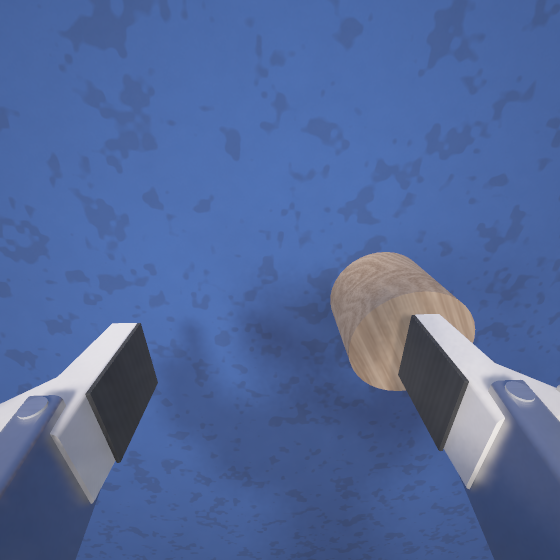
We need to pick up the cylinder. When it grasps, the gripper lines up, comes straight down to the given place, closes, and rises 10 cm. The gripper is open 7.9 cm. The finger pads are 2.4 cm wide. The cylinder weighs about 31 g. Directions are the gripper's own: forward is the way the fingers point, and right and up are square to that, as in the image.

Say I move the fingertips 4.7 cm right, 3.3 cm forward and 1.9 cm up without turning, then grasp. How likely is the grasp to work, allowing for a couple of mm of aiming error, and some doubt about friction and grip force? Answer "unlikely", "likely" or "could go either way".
could go either way

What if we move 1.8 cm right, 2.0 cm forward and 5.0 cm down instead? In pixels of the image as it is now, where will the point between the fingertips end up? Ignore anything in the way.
[318, 406]

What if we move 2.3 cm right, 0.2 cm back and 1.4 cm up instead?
[359, 314]
